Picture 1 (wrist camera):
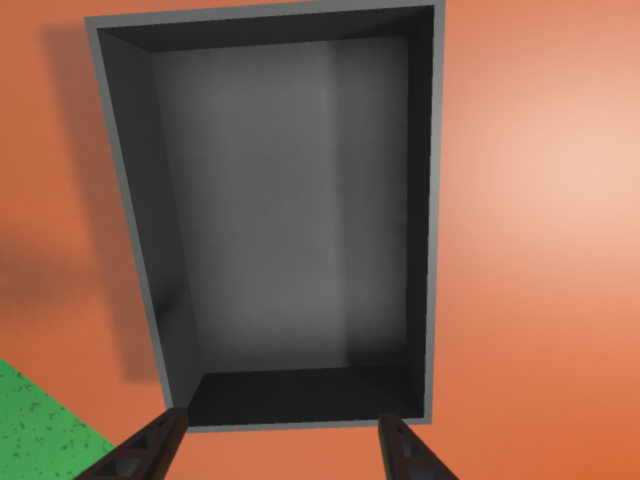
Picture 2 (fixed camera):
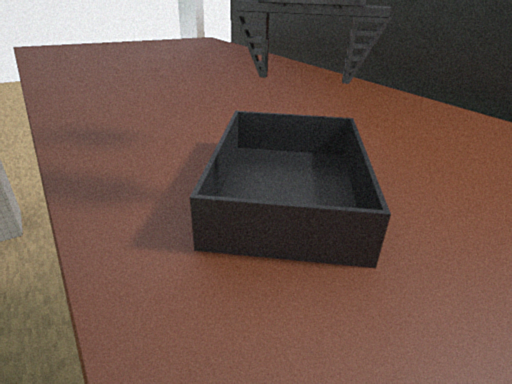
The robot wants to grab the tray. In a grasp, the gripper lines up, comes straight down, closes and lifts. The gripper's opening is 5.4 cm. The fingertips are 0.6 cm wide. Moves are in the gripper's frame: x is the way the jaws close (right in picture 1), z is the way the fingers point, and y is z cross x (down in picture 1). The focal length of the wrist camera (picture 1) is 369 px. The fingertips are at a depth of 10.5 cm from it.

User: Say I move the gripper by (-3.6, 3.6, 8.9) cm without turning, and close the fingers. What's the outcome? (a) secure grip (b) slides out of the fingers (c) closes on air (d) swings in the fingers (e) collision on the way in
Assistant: e
